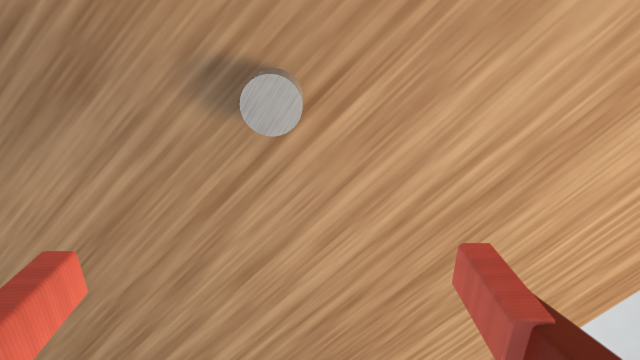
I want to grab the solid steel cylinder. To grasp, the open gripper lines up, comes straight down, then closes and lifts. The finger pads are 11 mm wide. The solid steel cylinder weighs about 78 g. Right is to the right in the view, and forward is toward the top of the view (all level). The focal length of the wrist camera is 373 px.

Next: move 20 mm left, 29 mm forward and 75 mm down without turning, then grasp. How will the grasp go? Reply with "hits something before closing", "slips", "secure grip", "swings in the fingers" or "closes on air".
secure grip

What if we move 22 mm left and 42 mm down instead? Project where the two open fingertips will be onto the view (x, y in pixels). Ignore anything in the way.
(83, 204) and (356, 200)

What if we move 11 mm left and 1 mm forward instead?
(41, 271) and (416, 263)

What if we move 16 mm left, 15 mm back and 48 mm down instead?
(117, 230) and (369, 225)

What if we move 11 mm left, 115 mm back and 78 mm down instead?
(185, 352) and (360, 347)

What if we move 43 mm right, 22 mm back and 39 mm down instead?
(262, 254) and (516, 249)

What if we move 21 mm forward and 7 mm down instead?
(77, 192) and (455, 186)
